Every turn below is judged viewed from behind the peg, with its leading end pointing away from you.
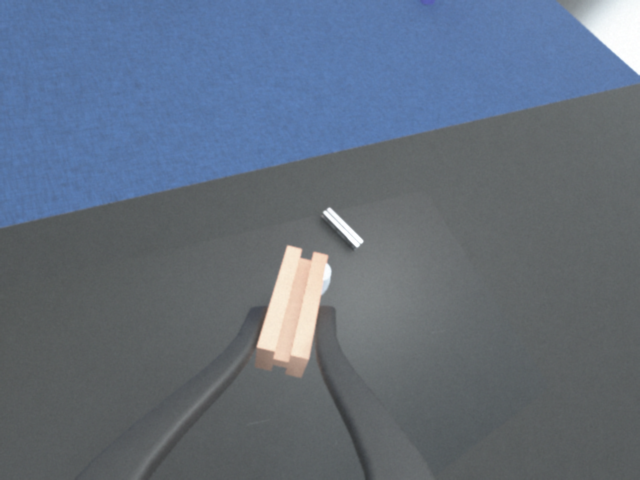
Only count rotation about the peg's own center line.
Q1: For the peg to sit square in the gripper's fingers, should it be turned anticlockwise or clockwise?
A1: Anticlockwise

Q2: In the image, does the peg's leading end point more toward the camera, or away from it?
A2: Away

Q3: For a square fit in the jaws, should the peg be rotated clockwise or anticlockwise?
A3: Anticlockwise
